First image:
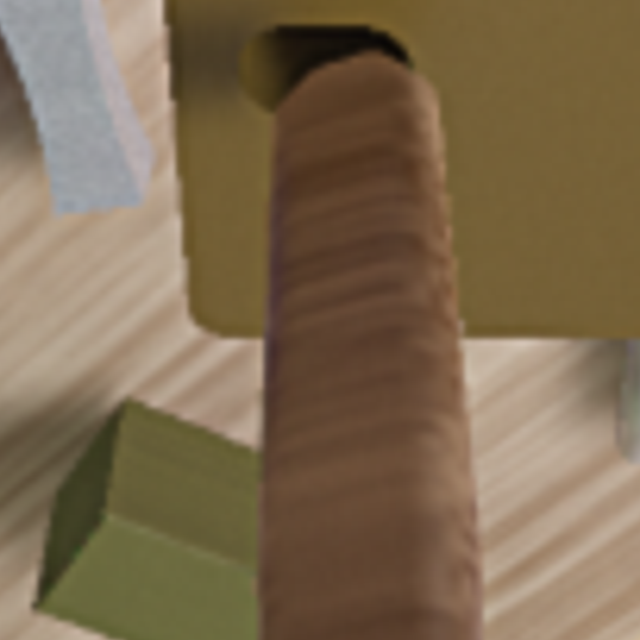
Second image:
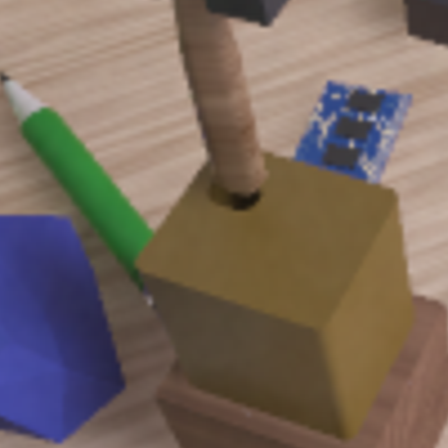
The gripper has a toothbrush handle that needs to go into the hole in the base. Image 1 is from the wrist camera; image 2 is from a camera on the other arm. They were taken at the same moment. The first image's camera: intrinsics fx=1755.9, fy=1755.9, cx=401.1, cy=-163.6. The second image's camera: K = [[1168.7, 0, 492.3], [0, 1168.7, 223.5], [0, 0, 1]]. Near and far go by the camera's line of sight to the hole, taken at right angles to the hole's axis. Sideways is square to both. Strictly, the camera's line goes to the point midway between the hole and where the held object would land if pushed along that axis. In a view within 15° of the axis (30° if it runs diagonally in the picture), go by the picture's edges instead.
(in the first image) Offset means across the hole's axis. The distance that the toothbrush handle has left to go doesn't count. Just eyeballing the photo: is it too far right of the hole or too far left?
It's too far right.
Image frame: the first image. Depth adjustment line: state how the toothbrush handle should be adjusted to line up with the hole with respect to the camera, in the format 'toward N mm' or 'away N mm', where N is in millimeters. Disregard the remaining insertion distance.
away 1.1 mm
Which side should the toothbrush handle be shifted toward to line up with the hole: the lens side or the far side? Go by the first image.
the far side
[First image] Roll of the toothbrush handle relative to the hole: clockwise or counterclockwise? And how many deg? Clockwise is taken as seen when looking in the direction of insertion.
counterclockwise, 19 deg
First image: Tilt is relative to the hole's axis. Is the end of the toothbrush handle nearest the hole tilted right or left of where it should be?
left
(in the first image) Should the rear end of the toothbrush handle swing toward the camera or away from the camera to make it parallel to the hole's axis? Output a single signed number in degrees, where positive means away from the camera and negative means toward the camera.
0
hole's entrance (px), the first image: (325, 71)
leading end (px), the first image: (353, 84)
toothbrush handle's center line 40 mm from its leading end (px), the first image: (368, 535)
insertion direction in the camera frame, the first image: [0.00, -0.49, 0.87]
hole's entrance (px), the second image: (234, 193)
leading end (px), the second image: (242, 186)
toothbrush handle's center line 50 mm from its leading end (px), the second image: (204, 32)
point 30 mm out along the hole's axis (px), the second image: (207, 107)
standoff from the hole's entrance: 2.8 mm
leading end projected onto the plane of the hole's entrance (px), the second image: (244, 193)
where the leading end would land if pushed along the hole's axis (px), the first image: (354, 61)
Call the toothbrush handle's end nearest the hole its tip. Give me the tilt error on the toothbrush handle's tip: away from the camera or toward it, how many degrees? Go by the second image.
Away from the camera, 2°
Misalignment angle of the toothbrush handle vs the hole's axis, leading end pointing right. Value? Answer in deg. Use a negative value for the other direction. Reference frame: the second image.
-2
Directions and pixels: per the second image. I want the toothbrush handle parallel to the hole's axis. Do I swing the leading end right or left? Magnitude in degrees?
right, 2 deg
